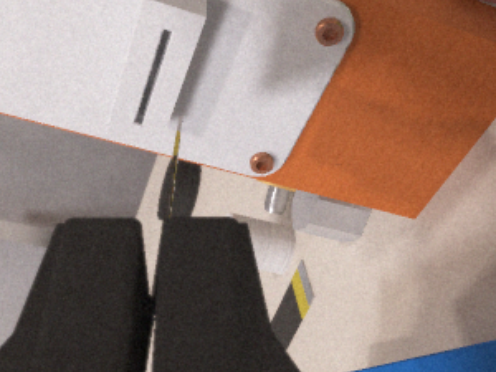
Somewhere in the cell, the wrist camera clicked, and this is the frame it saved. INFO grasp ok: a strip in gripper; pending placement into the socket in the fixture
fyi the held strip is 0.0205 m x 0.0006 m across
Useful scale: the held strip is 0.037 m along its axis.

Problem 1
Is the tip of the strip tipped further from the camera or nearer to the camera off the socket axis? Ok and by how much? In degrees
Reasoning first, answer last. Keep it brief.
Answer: If it were straight, the strip would be seen about 41° from end-on
It's seen about 40° from end-on
Its rear end leans 41 - 40 = 1° nearer to the camera, so its tip points further from the camera
Answer: further, 1°
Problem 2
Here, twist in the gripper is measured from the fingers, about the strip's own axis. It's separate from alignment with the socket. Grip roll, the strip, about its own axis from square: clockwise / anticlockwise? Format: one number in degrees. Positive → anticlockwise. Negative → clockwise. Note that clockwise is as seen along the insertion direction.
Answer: -8
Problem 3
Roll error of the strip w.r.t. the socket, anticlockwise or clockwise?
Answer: anticlockwise
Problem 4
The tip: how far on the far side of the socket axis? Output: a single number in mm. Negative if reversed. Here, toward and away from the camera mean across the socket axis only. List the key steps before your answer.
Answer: Tip at (175, 165), socket at (152, 80)
Gap along the axis ≈ 18.8 mm
Pushed straight in, it lands at (178, 101)
Its miss has a component of 17.7 px further from the camera
Scale that way ≈ 4.43 px/mm
Offset = 17.7 / 4.43 = 4.0 mm
Answer: 4.0
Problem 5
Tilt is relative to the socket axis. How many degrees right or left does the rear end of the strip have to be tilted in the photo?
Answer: 4° right.
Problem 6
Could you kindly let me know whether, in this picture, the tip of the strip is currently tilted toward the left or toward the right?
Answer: The tip is tilted toward the right.
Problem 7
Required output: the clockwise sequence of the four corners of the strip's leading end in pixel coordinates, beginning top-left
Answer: (178, 117), (182, 117), (172, 207), (168, 206)
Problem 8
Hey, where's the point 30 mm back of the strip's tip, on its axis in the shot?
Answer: (153, 305)
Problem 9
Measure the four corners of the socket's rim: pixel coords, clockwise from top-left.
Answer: (163, 30), (172, 32), (142, 125), (134, 123)
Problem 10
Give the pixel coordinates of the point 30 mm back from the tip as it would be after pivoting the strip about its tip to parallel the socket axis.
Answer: (167, 308)
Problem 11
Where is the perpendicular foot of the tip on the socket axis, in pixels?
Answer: (145, 143)
